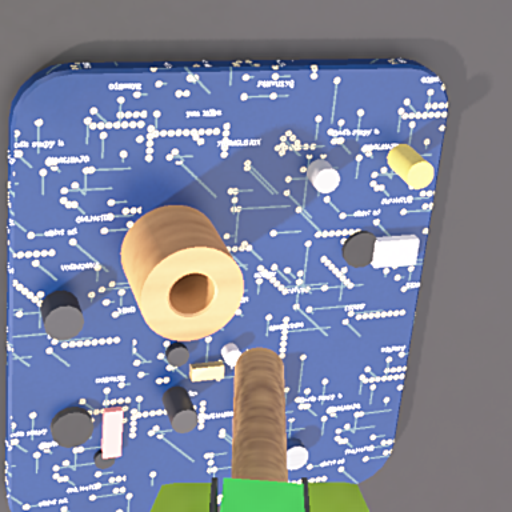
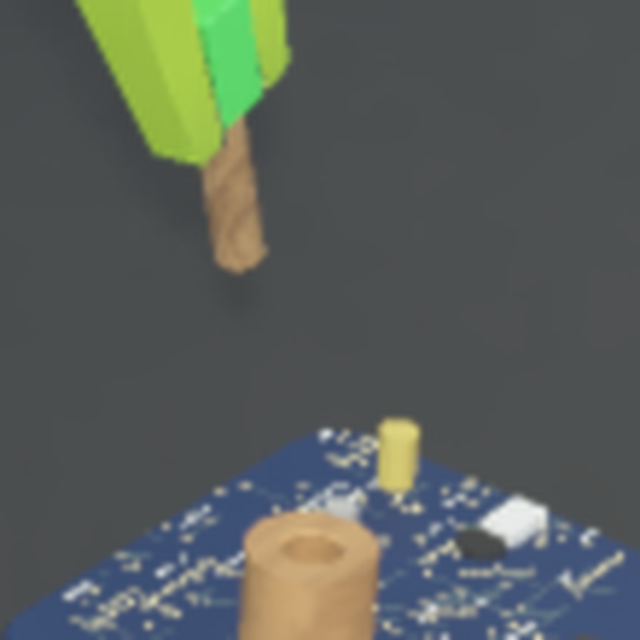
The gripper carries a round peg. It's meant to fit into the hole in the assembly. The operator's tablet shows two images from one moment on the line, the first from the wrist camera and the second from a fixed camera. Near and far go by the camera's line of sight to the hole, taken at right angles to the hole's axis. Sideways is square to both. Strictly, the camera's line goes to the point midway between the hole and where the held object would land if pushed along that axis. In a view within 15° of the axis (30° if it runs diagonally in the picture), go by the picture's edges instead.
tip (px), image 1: [259, 368]
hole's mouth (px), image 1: [192, 294]
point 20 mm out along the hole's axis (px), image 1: [227, 362]
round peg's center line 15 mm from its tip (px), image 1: [259, 444]
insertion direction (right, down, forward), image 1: [-0.31, -0.37, 0.87]
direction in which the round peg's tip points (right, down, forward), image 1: [-0.01, -0.39, 0.92]
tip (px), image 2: [239, 252]
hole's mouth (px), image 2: [312, 547]
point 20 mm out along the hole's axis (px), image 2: [321, 414]
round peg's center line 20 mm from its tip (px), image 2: [221, 137]
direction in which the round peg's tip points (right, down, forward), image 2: [0.15, 0.76, 0.63]
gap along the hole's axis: 40.0 mm
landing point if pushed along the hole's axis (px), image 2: [223, 520]
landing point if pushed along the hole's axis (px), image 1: [182, 228]
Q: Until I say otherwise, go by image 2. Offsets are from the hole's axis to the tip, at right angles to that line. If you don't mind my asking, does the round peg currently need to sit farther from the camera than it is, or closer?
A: closer
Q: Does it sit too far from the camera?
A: Yes.
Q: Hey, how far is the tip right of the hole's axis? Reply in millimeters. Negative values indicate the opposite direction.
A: -11.7
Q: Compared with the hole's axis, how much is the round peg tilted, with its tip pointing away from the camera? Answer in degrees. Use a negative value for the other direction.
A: 16
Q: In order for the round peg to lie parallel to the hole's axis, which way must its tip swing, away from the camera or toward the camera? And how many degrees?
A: 16° toward
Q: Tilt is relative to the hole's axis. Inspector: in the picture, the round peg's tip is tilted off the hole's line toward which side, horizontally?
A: Right
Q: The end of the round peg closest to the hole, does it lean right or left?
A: It leans right.
